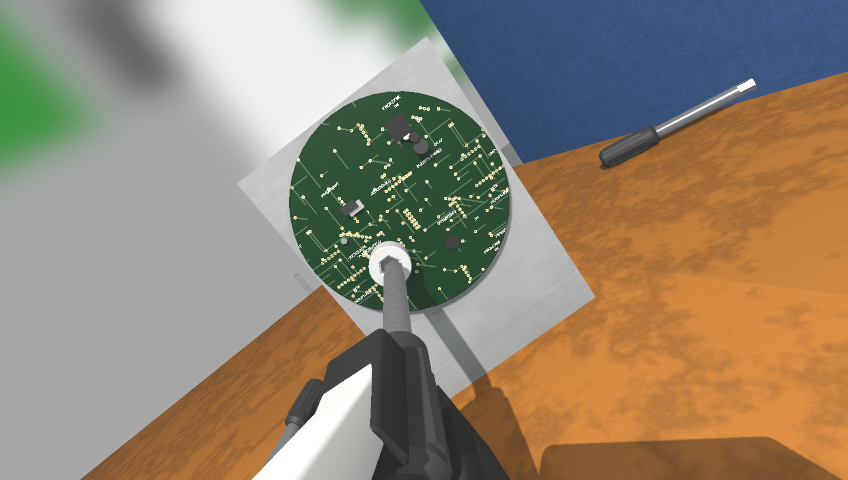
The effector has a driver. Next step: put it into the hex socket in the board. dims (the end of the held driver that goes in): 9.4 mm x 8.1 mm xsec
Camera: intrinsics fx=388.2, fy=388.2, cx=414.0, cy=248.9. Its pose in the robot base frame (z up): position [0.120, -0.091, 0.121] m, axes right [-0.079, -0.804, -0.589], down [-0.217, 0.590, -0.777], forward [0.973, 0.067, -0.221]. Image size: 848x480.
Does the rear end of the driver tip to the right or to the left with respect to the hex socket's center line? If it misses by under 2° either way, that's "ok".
ok
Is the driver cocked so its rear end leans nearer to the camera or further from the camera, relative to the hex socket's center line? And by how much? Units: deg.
Further, 6°
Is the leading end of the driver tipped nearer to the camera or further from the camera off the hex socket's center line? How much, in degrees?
Nearer, 6°
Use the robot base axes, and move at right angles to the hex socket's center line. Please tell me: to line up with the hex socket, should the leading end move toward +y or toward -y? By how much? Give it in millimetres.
+y, 1.4 mm
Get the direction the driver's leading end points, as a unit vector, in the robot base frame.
[0.99, -0.07, 0.08]
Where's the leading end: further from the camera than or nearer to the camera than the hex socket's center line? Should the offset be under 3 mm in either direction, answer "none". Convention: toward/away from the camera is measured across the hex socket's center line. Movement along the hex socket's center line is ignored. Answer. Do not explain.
none
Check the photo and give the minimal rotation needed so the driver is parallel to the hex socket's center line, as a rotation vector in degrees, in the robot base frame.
[0, 5, 4]
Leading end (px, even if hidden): [393, 268]
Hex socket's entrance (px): [390, 267]
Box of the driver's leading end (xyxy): [385, 261, 401, 276]
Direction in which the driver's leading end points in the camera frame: [-0.07, -0.32, 0.95]
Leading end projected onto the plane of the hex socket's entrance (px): [393, 266]
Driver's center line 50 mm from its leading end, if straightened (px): [397, 308]
